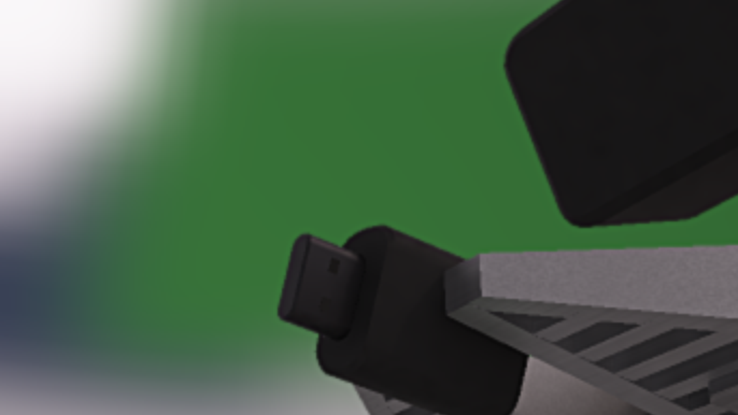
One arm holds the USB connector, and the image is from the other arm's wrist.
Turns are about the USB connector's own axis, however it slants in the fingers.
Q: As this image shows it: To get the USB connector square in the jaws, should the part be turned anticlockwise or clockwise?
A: Anticlockwise
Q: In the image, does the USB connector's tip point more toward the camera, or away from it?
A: Toward
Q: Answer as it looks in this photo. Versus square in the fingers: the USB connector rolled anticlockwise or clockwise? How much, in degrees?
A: Clockwise, 19°
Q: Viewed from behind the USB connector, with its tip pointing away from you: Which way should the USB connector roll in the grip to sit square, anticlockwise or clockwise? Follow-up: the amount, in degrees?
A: Clockwise, 19°
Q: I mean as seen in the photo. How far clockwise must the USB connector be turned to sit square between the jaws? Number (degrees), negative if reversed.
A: -19
